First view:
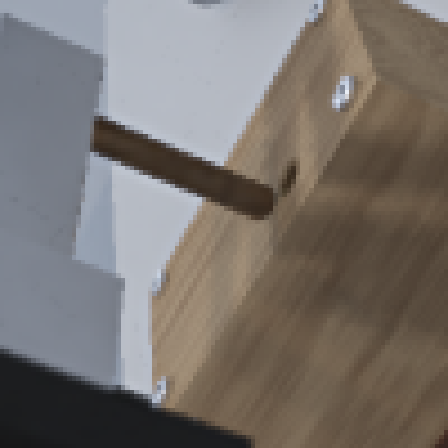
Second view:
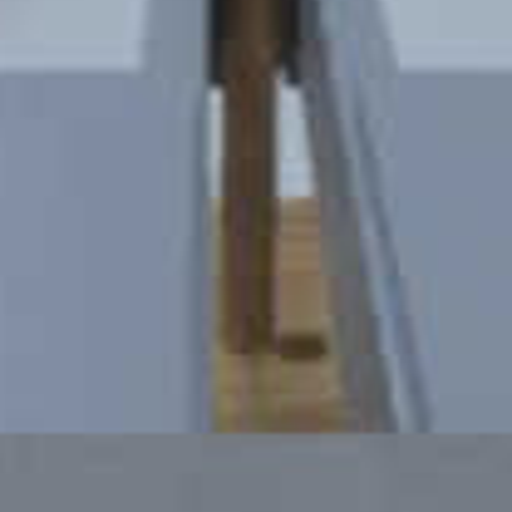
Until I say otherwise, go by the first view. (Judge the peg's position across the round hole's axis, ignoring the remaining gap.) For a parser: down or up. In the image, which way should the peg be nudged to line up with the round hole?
up
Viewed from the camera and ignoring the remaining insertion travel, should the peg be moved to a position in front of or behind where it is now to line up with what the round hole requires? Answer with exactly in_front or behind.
in_front
